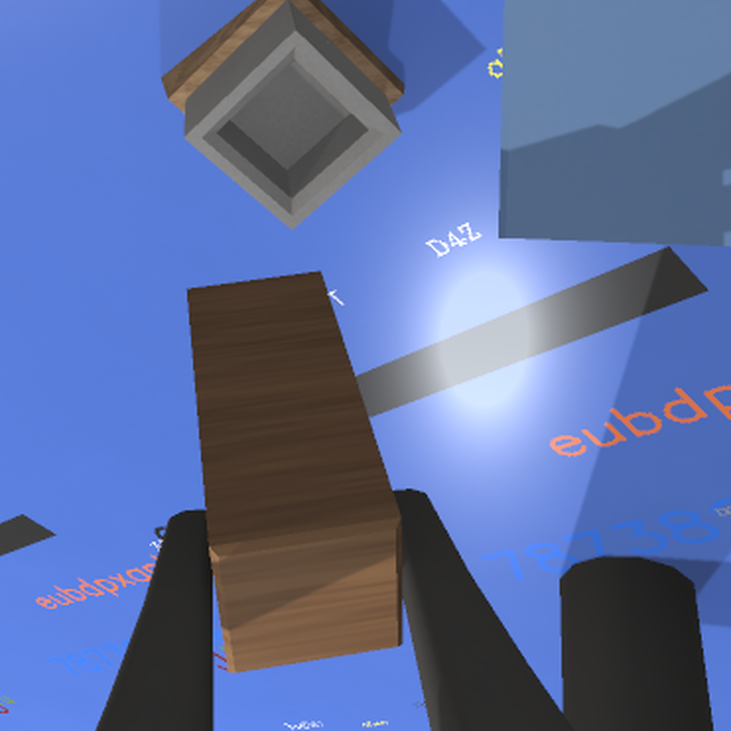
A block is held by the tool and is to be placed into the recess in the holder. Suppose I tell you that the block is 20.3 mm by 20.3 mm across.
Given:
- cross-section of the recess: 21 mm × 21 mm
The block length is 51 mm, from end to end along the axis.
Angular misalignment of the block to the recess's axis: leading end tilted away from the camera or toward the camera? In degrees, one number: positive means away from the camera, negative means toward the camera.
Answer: 1

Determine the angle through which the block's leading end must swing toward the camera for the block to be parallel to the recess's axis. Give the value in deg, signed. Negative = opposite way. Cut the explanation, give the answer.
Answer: 1

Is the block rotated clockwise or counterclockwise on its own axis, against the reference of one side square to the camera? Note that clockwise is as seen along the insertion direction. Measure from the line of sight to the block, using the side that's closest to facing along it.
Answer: clockwise

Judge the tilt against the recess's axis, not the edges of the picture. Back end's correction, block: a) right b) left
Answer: b

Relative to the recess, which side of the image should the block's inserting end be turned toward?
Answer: Right

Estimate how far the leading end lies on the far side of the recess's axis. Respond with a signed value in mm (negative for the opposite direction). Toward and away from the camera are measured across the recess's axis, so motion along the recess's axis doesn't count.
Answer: 11.1

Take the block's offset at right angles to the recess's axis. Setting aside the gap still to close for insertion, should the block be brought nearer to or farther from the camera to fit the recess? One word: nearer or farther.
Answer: nearer

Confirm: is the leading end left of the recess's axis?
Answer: yes

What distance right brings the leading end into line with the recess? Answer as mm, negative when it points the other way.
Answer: 10.2
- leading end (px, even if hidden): (259, 331)
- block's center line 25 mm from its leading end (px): (280, 441)
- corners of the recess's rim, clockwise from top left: (216, 137), (294, 62), (370, 134), (292, 203)
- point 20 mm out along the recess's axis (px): (302, 183)
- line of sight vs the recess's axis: 25 degrees
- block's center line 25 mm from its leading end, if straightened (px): (268, 444)
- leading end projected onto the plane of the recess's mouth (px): (248, 192)
